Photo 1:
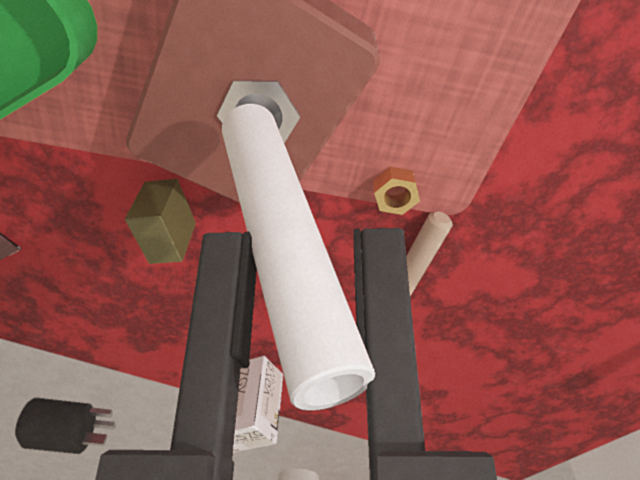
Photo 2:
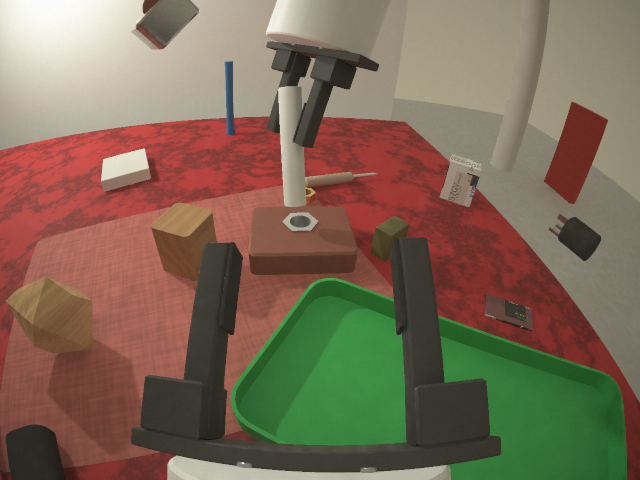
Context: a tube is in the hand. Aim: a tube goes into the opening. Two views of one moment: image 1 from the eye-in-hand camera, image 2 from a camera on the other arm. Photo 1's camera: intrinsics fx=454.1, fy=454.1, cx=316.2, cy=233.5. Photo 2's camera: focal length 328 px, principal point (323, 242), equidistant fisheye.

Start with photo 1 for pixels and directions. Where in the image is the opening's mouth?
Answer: (258, 116)
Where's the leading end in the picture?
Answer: (248, 127)
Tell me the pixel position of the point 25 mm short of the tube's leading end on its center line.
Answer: (263, 174)
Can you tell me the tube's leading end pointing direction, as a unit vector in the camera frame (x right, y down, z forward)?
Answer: [-0.28, -0.71, 0.64]
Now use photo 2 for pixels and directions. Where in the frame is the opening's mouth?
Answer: (300, 221)
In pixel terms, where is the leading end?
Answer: (295, 204)
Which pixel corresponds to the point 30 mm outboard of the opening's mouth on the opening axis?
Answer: (301, 191)
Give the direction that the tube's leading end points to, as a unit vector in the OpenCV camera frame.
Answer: [0.03, 0.94, 0.35]
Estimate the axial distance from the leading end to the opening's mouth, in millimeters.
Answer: 19.5
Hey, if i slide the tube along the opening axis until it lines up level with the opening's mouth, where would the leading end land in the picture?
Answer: (294, 223)
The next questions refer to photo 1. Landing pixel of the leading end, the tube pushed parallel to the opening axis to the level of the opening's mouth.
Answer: (256, 101)
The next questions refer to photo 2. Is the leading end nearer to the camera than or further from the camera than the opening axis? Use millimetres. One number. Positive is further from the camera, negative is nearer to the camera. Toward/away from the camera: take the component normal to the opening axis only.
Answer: -3.7
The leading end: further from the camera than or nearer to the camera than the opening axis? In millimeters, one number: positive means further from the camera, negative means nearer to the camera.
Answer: -3.7
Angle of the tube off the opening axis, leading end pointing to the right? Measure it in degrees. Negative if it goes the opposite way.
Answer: 5.2
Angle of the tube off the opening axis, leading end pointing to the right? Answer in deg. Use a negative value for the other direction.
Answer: 5.2
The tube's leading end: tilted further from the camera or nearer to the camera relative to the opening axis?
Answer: Nearer
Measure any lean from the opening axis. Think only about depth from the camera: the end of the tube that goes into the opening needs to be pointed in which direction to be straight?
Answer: Away from the camera
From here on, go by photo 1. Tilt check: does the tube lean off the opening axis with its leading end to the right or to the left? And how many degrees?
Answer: 18.9° left
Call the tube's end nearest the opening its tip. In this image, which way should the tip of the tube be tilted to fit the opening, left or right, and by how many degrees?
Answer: Right, 18.9 degrees
